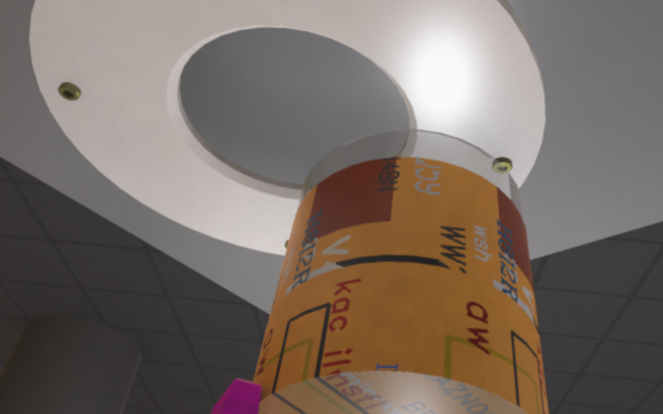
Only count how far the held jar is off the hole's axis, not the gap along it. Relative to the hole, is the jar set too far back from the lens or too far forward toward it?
Too far back from the lens, 11.8 mm.
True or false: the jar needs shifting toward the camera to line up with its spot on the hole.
True
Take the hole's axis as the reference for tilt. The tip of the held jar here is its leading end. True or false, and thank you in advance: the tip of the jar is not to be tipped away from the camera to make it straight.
True
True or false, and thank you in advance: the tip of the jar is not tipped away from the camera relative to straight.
False
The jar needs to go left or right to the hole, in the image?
Left
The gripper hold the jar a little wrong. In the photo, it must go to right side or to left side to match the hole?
Left side
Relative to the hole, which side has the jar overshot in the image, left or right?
Right
